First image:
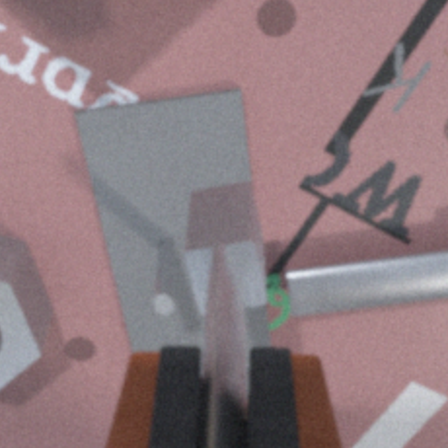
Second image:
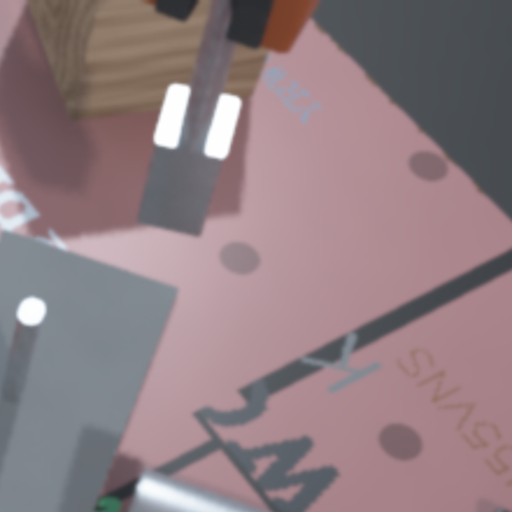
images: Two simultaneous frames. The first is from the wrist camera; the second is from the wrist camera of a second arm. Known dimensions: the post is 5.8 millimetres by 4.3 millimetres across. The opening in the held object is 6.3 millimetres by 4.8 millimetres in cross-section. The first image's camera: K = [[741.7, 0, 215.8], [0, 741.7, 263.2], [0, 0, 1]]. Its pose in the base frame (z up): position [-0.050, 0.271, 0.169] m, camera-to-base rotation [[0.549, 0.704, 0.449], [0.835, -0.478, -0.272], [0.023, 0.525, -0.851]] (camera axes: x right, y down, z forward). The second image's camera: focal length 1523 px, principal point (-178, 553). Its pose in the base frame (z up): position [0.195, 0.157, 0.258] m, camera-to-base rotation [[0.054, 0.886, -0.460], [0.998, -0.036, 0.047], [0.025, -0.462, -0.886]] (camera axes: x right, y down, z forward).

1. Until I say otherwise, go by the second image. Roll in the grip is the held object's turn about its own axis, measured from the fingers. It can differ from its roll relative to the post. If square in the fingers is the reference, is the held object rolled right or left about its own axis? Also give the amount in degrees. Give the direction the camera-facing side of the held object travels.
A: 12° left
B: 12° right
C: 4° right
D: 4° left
B

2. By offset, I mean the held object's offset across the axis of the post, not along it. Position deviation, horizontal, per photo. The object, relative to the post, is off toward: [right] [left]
Right

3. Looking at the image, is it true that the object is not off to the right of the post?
No

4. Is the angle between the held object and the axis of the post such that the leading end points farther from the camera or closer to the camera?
farther

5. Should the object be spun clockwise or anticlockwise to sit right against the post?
clockwise

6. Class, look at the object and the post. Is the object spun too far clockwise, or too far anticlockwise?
anticlockwise

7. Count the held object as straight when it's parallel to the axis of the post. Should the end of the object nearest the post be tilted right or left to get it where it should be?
left

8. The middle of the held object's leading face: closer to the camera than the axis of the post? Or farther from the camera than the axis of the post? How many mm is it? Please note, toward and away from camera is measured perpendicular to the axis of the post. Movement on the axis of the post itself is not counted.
farther, 24.8 mm

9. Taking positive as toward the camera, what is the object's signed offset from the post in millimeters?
-24.8 mm
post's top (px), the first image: (163, 304)
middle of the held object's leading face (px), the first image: (227, 215)
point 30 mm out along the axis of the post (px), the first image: (157, 392)
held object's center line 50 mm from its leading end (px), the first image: (224, 393)
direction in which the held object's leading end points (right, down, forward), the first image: [0.02, -0.56, 0.83]
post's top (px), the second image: (31, 311)
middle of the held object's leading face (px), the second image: (175, 203)
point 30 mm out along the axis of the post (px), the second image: (57, 204)
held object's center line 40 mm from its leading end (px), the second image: (218, 42)
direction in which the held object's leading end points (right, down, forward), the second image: [0.03, 0.45, 0.89]
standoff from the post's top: 10.4 mm
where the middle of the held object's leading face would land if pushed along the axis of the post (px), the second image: (163, 239)
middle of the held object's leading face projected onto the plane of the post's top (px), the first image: (225, 191)
